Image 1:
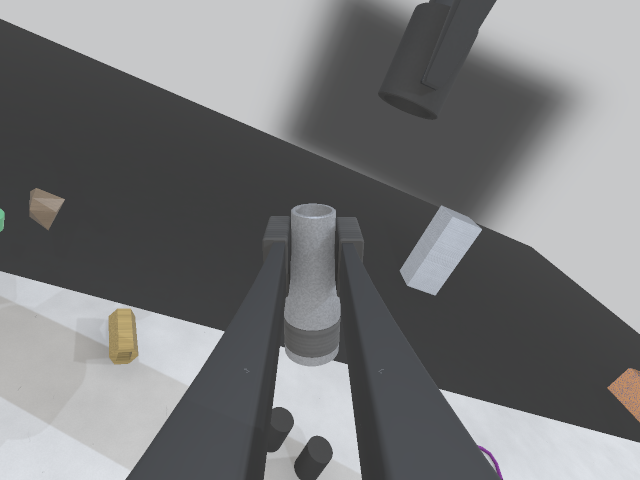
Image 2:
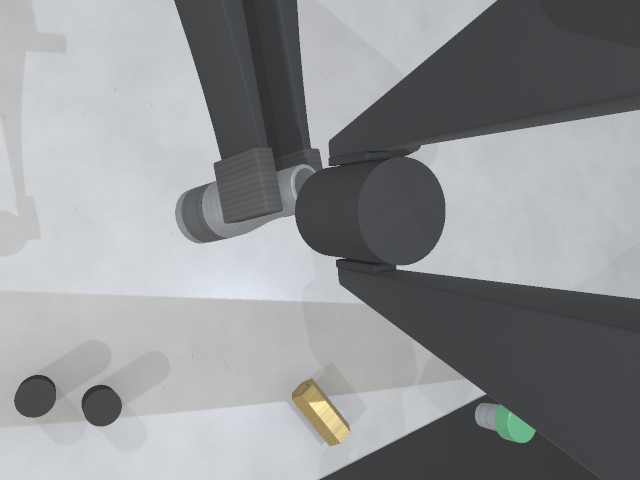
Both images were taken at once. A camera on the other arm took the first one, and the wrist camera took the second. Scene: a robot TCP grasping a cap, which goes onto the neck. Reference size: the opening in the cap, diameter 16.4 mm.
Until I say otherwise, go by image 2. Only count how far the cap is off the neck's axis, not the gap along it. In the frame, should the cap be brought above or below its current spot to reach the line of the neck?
Above
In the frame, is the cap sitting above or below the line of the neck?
Below
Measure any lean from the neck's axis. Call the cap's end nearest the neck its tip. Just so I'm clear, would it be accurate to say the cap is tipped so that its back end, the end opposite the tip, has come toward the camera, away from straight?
Yes
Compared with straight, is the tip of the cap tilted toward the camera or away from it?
The tip is tilted 23° away from the camera.
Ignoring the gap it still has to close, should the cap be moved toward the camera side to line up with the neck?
No
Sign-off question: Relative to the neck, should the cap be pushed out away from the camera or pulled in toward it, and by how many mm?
Out away from the camera, 30.6 mm
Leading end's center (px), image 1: [406, 106]
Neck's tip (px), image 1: [313, 210]
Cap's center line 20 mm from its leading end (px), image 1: [435, 43]
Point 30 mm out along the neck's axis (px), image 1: [314, 112]
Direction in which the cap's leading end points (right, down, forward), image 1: [-0.39, 0.89, 0.23]
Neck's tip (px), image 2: [308, 187]
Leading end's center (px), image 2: [334, 211]
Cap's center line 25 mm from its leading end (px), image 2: [399, 211]
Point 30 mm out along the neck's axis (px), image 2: [389, 165]
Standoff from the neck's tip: 0.0316 m
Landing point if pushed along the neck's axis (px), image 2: [243, 231]
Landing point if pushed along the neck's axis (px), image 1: [396, 201]
